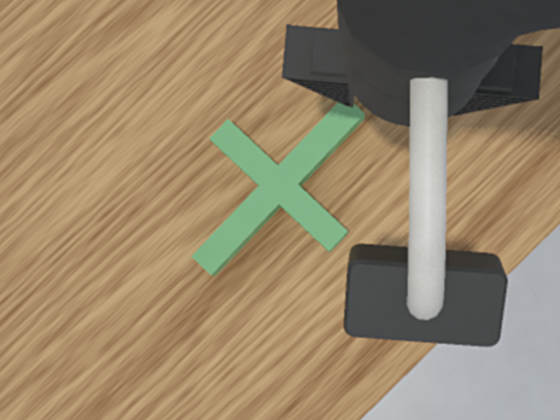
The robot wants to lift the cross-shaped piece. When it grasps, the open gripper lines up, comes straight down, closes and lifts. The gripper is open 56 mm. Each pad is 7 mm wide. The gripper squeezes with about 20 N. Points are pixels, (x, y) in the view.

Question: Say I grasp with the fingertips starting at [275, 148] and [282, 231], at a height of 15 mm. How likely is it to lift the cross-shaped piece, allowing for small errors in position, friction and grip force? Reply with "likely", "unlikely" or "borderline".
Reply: likely
